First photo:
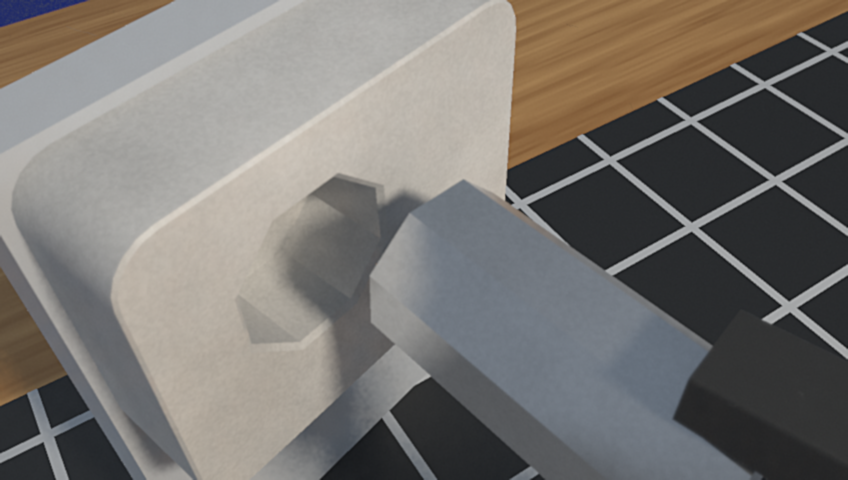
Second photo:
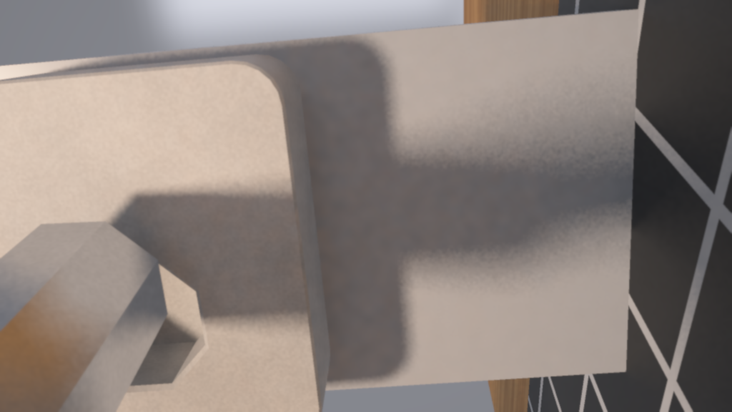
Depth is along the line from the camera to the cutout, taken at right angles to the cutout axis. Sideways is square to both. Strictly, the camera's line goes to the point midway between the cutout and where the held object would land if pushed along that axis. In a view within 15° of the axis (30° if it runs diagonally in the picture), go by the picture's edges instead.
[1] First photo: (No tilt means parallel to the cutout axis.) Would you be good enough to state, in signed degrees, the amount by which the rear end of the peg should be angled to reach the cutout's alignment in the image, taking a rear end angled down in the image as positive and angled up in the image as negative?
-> -6°

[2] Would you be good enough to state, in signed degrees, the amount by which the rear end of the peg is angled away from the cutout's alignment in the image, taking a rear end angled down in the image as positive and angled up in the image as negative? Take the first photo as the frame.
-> +6°

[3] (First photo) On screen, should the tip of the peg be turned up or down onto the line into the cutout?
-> down

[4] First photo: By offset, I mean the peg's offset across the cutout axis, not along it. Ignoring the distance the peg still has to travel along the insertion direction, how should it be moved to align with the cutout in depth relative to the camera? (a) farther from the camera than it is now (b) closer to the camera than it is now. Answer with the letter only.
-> b

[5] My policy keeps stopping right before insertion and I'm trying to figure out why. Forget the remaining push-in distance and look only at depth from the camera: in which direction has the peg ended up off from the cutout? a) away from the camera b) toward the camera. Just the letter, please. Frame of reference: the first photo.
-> a

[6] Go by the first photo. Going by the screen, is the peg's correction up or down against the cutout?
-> The correction is down on the screen.

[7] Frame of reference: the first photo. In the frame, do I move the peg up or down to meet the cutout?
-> down
